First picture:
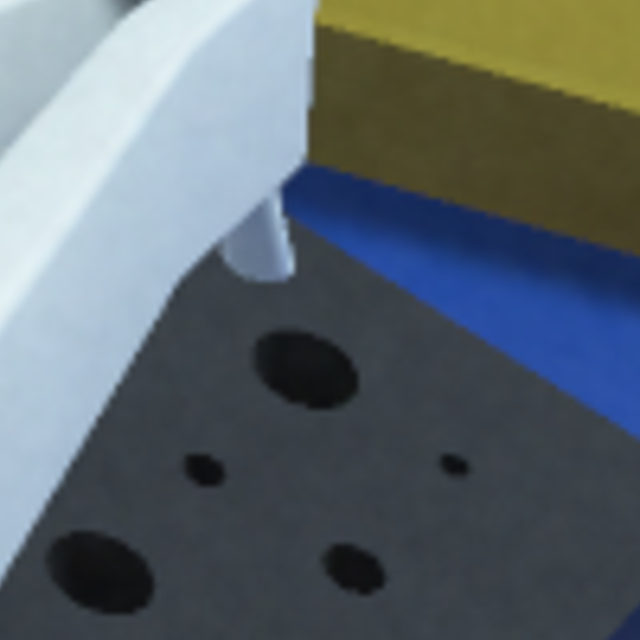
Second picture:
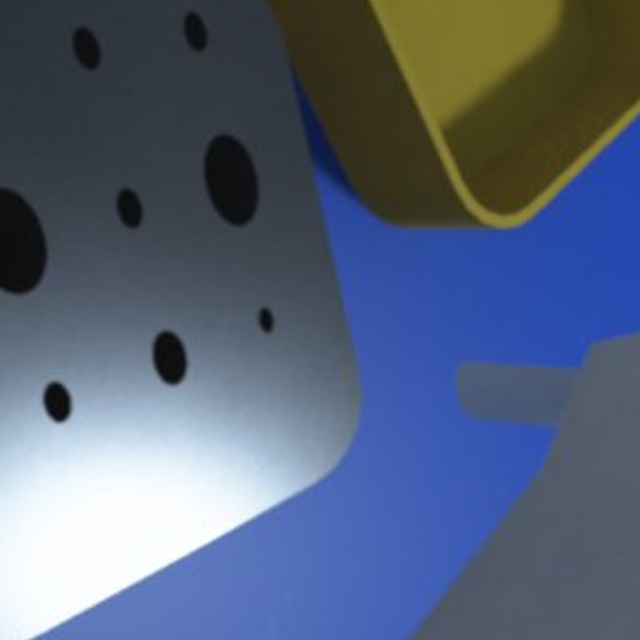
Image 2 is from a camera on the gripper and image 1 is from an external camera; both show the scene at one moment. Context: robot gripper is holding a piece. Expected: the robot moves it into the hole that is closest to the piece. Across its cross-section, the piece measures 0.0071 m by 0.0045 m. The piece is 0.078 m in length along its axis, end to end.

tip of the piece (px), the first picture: x=257, y=259
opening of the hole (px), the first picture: x=353, y=568
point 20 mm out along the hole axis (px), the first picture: x=327, y=454
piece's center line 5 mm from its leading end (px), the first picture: x=249, y=225
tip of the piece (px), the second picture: x=471, y=390
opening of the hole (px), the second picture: x=170, y=358
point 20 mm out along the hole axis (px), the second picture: x=275, y=365
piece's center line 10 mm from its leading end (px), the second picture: x=542, y=395
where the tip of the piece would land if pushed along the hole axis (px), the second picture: x=150, y=365
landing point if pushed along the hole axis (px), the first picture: x=334, y=588

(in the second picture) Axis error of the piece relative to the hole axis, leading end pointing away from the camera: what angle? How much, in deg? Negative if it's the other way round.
0

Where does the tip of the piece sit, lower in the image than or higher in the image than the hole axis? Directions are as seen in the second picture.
lower

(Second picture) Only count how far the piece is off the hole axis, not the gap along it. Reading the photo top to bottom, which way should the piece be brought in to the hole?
Toward the top

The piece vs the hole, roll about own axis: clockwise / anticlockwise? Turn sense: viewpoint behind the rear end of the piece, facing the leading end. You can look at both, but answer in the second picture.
anticlockwise

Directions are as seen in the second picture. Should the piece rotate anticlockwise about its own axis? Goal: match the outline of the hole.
no

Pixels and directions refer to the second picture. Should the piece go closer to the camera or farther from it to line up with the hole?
Farther

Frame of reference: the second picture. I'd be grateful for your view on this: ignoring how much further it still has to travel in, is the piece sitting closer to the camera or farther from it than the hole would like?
closer
